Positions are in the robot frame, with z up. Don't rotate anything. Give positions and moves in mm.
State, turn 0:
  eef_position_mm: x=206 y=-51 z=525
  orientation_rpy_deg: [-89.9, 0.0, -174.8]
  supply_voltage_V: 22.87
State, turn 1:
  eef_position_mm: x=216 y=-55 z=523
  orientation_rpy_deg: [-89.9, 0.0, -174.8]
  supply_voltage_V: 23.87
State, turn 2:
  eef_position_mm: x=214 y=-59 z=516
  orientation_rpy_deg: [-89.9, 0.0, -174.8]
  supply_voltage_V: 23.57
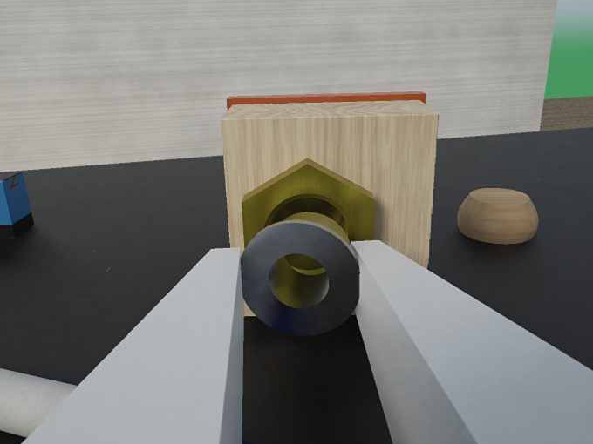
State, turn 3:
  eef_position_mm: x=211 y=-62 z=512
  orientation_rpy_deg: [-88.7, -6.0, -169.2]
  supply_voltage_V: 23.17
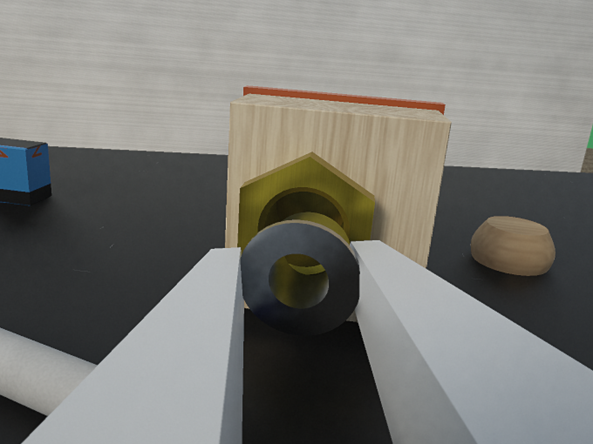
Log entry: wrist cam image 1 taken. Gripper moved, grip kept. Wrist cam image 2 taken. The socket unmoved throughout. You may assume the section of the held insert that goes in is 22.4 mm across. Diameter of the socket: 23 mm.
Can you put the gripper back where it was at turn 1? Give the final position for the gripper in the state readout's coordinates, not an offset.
x=216 y=-55 z=523
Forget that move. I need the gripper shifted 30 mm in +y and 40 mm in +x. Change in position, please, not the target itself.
x=40 y=30 z=0
